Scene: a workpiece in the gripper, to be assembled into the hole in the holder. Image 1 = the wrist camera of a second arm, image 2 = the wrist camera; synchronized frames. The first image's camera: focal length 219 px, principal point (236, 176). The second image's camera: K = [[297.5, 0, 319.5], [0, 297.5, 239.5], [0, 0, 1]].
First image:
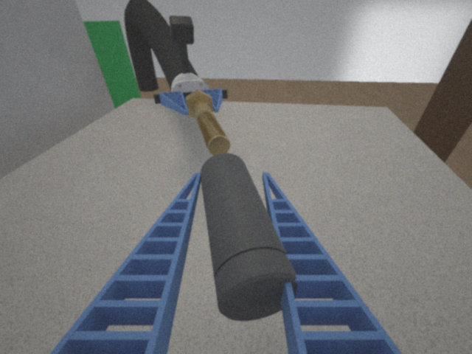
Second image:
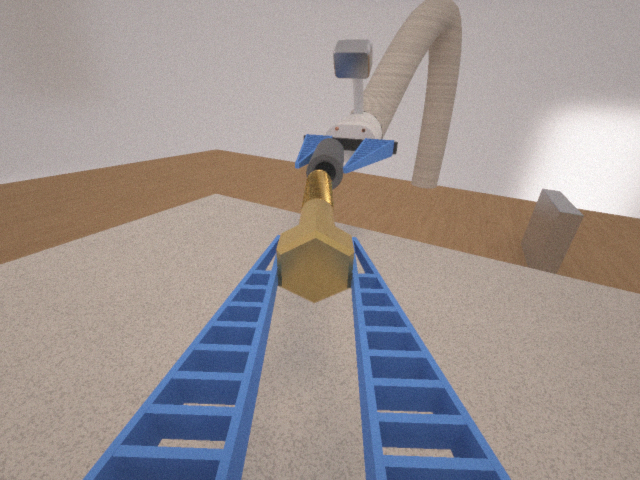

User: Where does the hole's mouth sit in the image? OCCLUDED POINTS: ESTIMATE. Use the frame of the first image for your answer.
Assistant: (223, 173)

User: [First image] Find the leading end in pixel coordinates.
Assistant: (219, 146)

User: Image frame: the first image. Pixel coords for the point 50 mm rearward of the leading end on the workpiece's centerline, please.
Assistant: (208, 124)

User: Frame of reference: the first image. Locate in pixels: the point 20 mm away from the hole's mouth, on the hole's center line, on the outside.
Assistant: (219, 159)

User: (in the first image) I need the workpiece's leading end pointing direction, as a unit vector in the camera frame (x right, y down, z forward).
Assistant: [0.27, 0.55, -0.79]

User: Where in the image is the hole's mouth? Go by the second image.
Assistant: (324, 173)

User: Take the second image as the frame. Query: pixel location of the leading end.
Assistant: (318, 182)

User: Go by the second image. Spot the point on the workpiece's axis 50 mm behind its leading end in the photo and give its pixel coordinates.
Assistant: (317, 205)

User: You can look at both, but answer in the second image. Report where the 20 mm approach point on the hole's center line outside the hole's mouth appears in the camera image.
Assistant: (323, 180)

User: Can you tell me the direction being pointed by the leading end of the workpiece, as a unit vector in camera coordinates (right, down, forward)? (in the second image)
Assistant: [0.01, -0.47, 0.88]

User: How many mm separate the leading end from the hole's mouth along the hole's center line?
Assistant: 35.7 mm

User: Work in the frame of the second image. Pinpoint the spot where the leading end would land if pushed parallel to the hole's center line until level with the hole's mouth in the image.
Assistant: (322, 170)

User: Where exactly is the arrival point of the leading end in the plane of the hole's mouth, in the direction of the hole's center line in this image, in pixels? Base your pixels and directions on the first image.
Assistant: (226, 169)

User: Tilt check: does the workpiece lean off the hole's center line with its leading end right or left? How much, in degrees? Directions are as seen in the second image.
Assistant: left, 4°

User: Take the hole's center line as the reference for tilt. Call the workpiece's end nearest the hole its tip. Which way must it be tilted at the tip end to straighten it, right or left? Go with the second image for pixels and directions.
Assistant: right

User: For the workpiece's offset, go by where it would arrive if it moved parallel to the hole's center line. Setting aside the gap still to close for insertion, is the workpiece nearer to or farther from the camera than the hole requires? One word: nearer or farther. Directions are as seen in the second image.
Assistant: nearer

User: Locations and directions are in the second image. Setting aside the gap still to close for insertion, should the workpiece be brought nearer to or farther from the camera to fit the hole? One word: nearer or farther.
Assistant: farther
